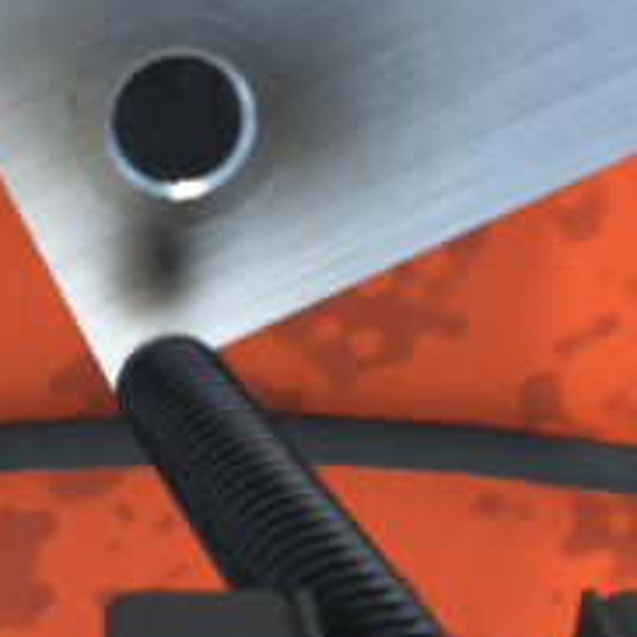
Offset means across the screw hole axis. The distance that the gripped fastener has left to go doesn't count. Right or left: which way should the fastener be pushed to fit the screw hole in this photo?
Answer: It should be pushed to the right.

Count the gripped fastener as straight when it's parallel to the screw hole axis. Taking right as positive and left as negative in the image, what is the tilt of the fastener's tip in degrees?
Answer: -11°

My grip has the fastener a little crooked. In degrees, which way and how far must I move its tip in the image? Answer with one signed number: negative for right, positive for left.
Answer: -11°

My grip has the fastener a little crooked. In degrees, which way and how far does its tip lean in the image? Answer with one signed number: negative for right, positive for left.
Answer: 11°

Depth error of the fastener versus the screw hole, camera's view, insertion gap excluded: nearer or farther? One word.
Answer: farther

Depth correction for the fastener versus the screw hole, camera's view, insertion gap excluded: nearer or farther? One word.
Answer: nearer
